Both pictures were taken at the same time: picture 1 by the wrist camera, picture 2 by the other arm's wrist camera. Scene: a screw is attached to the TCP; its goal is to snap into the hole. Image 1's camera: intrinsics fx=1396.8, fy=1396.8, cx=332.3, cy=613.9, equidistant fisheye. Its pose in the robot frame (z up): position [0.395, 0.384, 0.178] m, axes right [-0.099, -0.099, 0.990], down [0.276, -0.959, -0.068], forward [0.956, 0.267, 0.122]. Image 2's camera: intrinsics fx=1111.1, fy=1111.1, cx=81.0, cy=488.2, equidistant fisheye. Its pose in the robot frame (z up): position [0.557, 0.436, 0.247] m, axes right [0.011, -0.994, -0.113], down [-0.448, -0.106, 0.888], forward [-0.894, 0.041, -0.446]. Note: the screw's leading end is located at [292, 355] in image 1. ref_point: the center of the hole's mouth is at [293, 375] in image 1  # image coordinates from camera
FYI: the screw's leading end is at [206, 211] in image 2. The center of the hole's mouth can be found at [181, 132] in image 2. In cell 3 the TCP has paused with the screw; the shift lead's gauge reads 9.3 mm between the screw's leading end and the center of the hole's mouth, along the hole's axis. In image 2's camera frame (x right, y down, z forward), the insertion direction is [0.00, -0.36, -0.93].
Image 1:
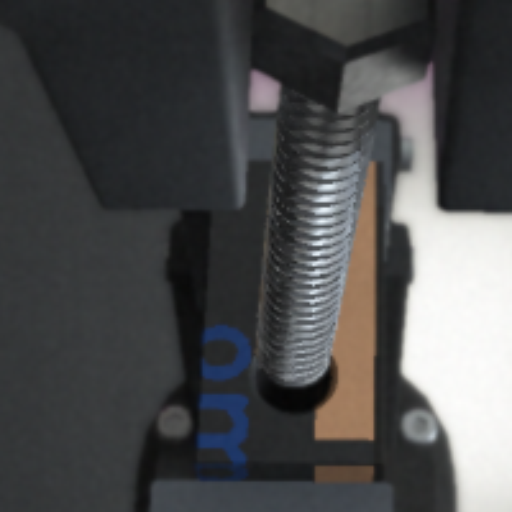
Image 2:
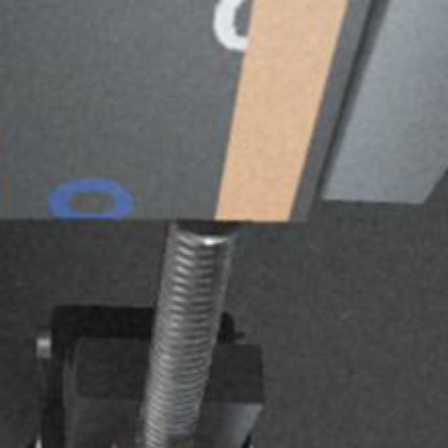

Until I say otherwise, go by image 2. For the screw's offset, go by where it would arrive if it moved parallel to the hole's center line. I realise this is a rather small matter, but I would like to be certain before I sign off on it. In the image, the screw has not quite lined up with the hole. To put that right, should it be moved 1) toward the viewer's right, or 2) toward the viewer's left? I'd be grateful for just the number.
2
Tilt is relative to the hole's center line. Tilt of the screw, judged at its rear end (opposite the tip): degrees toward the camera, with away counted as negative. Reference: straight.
5°
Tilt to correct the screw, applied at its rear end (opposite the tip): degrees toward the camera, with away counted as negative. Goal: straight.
-5°
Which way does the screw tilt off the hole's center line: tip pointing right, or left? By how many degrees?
Right, 1°
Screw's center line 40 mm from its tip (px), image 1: [342, 11]
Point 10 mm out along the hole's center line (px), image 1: [290, 320]
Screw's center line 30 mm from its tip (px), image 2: [170, 405]
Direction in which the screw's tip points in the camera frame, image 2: [0.02, -0.44, -0.90]
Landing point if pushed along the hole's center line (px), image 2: [218, 135]
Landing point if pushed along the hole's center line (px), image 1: [295, 404]
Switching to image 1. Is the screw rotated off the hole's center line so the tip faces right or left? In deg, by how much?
Left, 5°
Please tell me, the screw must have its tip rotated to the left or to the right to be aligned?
To the right.
